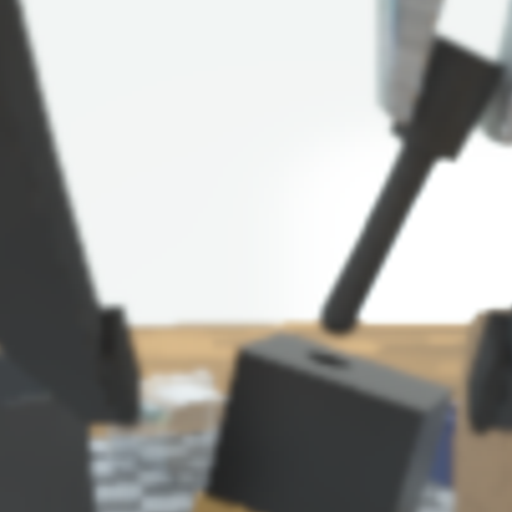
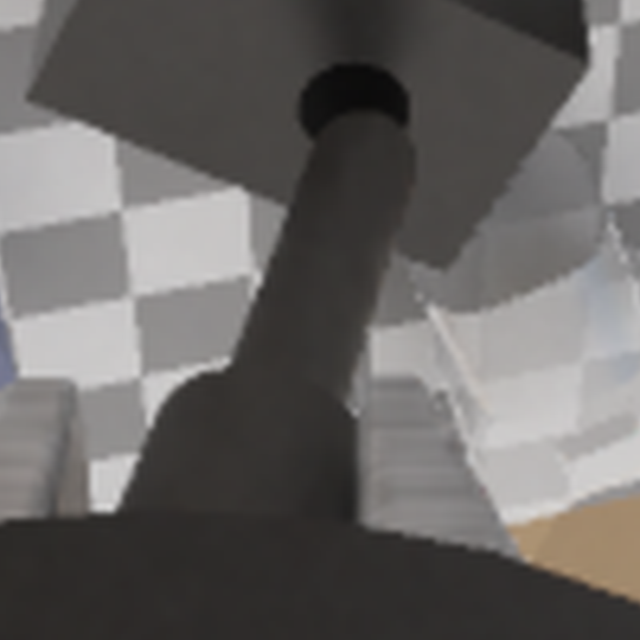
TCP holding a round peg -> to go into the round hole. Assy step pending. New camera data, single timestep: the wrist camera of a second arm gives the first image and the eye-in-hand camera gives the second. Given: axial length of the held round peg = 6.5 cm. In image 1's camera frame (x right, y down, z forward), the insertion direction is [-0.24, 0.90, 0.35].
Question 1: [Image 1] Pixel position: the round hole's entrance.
(329, 360)
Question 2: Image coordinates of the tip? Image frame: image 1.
(329, 333)
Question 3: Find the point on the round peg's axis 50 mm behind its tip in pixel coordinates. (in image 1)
(437, 117)
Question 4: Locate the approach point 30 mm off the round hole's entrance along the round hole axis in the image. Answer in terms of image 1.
(365, 223)
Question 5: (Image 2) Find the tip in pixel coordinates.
(372, 138)
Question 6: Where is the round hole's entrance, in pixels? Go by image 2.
(354, 110)
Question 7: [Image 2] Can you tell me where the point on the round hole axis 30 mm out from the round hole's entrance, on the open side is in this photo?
(354, 339)
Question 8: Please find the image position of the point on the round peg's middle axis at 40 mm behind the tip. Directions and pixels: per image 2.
(272, 429)
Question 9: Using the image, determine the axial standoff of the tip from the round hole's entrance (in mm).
6 mm
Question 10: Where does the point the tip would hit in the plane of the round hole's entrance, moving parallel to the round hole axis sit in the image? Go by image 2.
(372, 97)
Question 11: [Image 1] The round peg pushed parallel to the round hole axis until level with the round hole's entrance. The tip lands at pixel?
(322, 360)
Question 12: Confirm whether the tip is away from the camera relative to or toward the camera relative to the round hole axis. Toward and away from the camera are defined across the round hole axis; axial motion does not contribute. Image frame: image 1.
Toward
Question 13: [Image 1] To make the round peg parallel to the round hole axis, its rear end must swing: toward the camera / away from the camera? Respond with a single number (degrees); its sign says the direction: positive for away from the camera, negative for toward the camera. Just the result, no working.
2.8
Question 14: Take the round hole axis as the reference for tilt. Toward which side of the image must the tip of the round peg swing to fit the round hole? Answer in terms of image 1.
Right
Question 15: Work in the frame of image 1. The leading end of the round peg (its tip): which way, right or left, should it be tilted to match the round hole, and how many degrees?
Right, 11.3°
